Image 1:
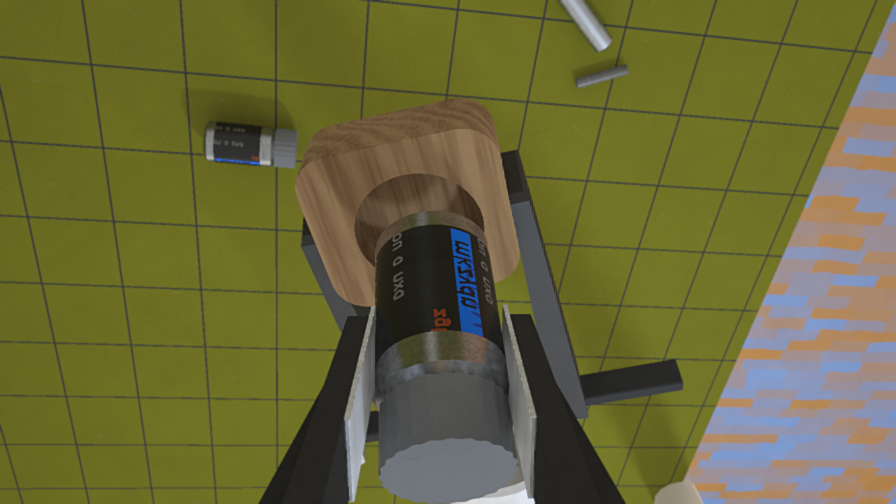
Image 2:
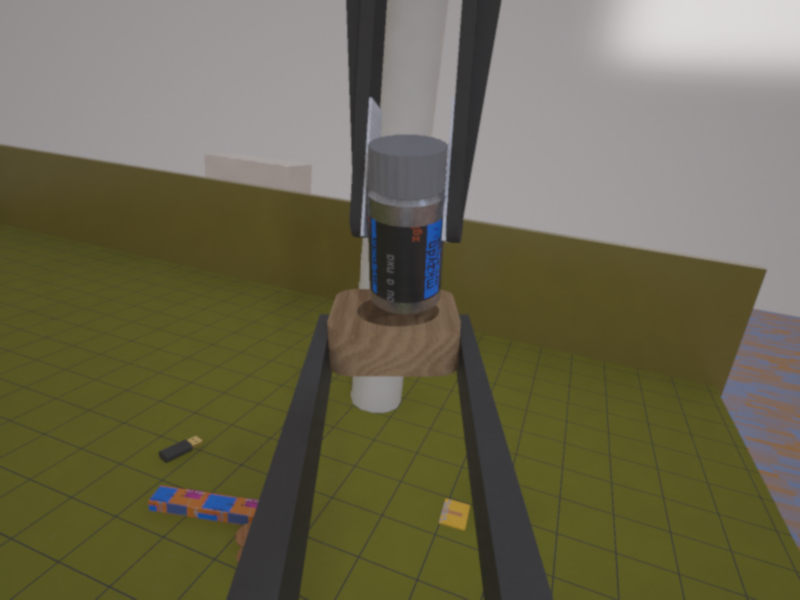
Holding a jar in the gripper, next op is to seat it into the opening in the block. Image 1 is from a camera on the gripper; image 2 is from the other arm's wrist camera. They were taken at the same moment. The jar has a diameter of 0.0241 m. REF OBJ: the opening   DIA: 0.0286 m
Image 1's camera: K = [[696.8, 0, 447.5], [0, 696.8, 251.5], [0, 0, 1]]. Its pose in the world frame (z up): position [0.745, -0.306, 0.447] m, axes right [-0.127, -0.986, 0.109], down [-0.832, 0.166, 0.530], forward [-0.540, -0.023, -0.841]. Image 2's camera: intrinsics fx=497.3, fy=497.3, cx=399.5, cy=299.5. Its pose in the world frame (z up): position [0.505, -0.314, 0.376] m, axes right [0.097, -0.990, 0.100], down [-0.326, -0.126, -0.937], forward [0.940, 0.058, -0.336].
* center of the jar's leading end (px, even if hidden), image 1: (431, 245)
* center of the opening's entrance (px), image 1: (419, 231)
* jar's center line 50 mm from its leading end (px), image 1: (448, 460)
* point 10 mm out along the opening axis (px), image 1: (418, 257)
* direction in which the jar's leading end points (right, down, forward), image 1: [-0.07, -0.72, 0.69]
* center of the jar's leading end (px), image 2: (405, 298)
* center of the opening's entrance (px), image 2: (398, 309)
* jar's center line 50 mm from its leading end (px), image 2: (407, 152)
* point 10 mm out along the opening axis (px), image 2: (398, 282)
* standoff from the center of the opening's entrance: 4.7 mm
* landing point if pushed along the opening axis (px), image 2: (404, 311)
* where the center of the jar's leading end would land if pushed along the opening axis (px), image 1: (431, 233)
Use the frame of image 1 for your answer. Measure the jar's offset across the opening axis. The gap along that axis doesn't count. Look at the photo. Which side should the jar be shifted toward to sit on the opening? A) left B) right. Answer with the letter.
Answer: A
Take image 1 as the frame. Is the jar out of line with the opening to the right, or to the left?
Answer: right
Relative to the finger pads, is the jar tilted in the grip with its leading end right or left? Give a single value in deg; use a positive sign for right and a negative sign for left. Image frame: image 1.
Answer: -3.2
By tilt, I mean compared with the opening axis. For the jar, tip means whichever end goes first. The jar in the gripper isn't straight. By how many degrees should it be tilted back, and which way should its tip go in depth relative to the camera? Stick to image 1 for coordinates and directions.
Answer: 11.2°, tip away from the camera
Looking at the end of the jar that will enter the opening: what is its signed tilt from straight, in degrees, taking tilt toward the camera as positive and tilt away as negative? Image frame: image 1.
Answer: 11.2°
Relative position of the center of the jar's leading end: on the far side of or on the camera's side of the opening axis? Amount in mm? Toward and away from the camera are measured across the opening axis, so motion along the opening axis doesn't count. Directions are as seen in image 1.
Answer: far side, 0.7 mm
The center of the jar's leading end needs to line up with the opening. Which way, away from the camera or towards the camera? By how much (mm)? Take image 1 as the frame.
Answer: towards, 0.7 mm
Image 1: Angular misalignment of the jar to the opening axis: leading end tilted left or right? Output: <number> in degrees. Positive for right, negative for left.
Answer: -3.6
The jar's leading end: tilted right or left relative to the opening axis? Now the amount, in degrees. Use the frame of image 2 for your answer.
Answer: left, 0.7°
